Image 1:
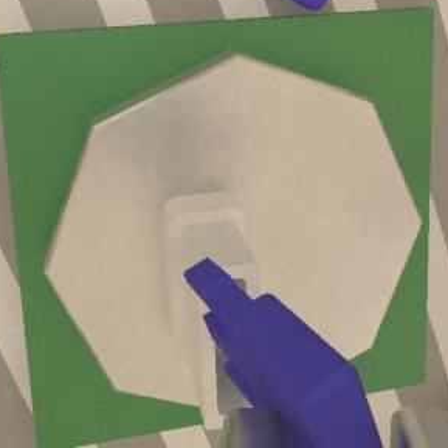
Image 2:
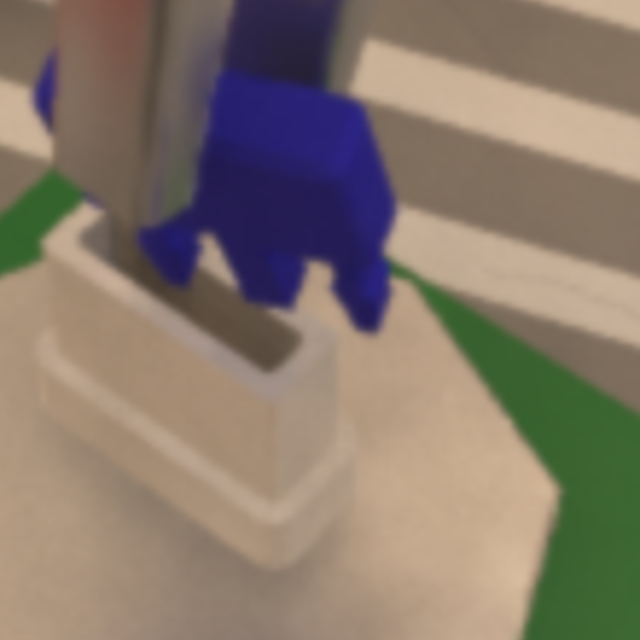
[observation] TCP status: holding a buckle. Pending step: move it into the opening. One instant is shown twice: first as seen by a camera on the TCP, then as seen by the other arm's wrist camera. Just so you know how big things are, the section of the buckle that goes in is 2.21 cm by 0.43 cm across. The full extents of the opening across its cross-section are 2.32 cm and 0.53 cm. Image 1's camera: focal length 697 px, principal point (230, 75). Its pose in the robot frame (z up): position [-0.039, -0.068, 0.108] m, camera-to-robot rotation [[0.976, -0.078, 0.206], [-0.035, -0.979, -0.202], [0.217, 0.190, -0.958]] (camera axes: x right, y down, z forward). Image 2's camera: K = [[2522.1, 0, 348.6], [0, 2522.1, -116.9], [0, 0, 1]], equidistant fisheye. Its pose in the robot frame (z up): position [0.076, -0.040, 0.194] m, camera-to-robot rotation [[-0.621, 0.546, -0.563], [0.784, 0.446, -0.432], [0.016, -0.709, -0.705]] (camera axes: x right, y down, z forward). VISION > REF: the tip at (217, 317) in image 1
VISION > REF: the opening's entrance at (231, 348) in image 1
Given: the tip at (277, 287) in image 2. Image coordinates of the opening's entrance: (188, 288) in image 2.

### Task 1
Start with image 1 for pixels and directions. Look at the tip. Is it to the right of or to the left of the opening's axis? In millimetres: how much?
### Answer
0.3 mm left
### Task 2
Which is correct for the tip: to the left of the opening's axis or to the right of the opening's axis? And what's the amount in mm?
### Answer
0.3 mm left
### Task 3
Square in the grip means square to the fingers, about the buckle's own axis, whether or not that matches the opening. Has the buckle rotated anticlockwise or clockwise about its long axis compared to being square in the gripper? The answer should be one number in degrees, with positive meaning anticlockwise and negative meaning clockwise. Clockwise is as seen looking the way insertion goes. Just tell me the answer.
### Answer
21
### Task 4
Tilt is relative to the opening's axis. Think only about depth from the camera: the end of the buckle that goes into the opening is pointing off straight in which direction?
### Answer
Toward the camera
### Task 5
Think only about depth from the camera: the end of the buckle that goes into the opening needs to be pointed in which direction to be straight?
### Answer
Away from the camera
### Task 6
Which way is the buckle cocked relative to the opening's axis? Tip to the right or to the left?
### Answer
Left
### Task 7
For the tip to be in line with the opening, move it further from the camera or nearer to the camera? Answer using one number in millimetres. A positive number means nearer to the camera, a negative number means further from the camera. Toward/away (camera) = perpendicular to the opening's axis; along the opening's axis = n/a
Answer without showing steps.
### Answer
-8.5
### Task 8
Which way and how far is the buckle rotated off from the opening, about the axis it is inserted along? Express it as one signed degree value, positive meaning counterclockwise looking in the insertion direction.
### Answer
+19°
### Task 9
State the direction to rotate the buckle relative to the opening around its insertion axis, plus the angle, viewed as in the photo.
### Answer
clockwise, 19°
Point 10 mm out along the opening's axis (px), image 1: (247, 387)
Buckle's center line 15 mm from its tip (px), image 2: (243, 211)
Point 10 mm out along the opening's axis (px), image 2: (184, 220)
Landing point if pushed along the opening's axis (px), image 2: (278, 316)
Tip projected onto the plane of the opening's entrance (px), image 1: (212, 303)
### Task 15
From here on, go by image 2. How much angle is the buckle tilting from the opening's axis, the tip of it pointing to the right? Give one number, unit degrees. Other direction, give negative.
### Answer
11
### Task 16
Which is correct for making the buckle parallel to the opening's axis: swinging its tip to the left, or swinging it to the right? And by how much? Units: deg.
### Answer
11° left
